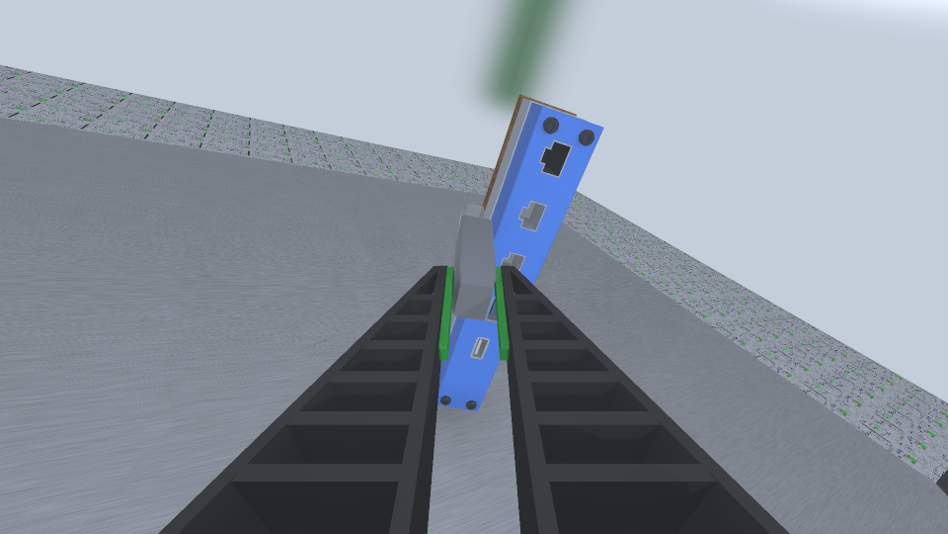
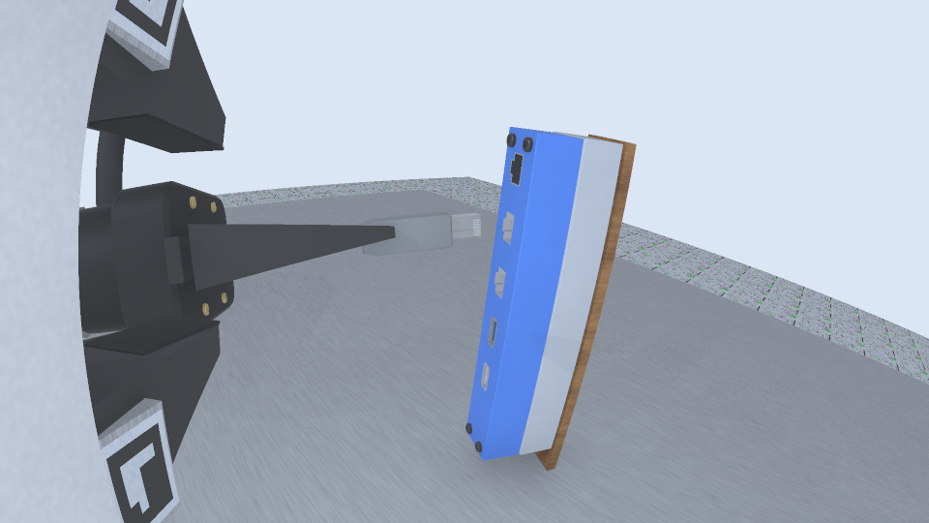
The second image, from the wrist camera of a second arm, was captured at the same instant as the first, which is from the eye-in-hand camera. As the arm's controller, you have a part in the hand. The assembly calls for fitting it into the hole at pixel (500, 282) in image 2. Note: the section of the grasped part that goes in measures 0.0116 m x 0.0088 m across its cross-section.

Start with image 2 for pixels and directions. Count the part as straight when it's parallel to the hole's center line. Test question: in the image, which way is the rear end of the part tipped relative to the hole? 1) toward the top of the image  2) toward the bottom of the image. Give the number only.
2
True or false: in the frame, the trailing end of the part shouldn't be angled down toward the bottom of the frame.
True
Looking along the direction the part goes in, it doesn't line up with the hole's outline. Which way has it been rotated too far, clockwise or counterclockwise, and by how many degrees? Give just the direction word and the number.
counterclockwise 6
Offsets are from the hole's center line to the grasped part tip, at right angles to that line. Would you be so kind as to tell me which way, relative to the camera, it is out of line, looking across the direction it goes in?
Away from the camera
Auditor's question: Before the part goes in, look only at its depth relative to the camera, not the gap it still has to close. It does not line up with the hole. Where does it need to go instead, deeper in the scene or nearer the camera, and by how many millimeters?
Nearer the camera, 17.6 mm
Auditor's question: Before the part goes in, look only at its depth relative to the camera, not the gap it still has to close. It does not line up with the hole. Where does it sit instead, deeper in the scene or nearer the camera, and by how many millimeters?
Deeper in the scene, 17.6 mm
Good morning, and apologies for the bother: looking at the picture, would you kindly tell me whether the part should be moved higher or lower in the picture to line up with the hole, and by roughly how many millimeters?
Lower, by 26.2 mm
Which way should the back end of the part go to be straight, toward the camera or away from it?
Toward the camera, by 3°.
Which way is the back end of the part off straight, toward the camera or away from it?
Away from the camera, by 3°.
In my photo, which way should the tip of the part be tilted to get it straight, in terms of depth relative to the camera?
Away from the camera
